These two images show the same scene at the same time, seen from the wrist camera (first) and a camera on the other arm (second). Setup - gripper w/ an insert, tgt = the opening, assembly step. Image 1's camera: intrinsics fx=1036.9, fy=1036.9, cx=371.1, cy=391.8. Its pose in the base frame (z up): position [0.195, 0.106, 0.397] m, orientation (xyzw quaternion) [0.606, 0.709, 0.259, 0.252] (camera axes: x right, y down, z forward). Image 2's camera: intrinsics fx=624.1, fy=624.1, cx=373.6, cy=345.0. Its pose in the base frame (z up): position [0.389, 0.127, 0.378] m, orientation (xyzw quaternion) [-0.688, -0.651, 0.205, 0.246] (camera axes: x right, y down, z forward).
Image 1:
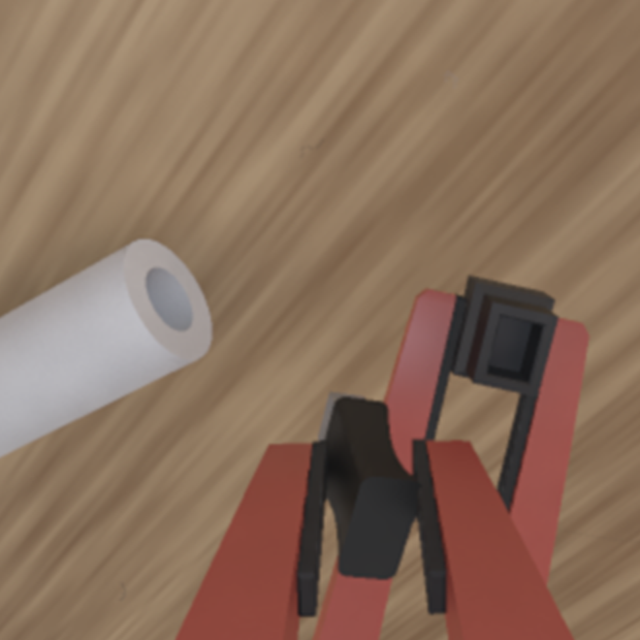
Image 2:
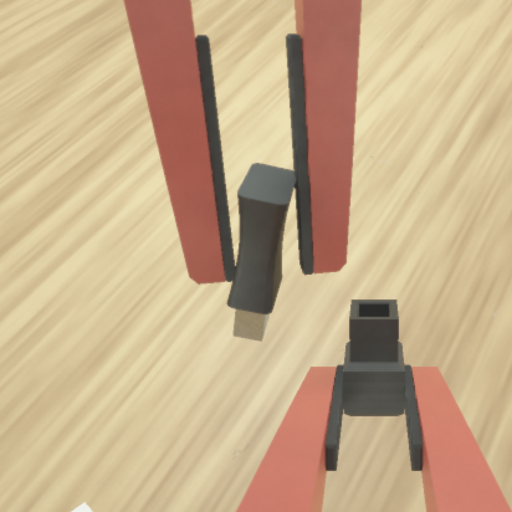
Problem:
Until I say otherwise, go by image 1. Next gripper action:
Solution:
Swing the insert's back end 9° left and 15° up in the image, pivoting on its leading end. Shift the insert 27.6 mm right and 10.0 mm up in the image. Then push it straight in.

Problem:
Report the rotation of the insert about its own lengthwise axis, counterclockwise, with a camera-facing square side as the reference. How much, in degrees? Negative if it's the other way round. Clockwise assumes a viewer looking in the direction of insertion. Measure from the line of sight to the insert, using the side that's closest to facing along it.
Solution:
-30

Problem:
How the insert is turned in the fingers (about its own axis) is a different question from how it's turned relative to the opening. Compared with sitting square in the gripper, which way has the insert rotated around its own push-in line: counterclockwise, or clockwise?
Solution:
It has rotated clockwise, by 15 degrees.

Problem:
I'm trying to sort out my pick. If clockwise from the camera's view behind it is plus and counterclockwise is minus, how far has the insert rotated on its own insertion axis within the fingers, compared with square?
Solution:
15°

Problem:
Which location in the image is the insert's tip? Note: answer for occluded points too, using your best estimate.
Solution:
(340, 415)

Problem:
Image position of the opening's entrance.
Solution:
(515, 350)

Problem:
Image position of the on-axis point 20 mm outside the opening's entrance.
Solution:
(539, 376)

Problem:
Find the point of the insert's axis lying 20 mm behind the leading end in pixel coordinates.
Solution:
(364, 484)

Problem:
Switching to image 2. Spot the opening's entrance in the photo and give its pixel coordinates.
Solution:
(374, 309)

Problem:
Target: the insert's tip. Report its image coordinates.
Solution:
(251, 327)

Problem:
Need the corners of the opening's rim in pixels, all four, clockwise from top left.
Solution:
(359, 302), (388, 302), (389, 316), (358, 316)

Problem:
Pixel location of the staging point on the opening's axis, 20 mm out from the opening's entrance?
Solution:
(374, 220)

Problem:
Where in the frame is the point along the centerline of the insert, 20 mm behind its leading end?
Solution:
(262, 239)

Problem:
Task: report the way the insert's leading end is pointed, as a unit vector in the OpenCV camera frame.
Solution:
[-0.21, 0.79, 0.57]

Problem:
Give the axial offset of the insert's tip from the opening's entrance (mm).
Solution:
1.7

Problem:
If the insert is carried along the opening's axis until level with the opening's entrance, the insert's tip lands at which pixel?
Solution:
(251, 335)

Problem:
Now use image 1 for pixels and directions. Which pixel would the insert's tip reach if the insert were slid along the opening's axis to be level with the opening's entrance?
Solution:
(340, 413)
